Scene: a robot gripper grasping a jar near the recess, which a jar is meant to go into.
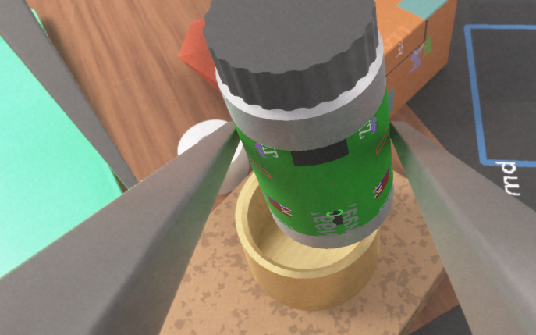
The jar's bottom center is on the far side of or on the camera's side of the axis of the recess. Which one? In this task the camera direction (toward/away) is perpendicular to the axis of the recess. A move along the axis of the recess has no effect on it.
camera's side
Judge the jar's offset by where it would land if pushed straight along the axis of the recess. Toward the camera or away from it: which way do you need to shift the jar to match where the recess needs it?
Away
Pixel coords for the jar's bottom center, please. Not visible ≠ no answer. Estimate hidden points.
[331, 193]
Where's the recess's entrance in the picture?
[307, 207]
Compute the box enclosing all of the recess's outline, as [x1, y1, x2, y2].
[246, 157, 369, 266]
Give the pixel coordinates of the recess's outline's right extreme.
[368, 200]
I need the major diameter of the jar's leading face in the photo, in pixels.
113
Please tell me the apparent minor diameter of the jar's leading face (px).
97
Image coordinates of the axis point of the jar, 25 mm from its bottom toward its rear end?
[321, 149]
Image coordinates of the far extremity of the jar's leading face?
[325, 148]
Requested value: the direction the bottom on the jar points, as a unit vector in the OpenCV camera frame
[0.15, 0.65, 0.75]
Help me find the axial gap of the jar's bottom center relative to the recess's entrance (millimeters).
28
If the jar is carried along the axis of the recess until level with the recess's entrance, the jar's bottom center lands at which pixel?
[335, 232]
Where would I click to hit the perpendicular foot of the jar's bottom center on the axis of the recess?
[301, 167]
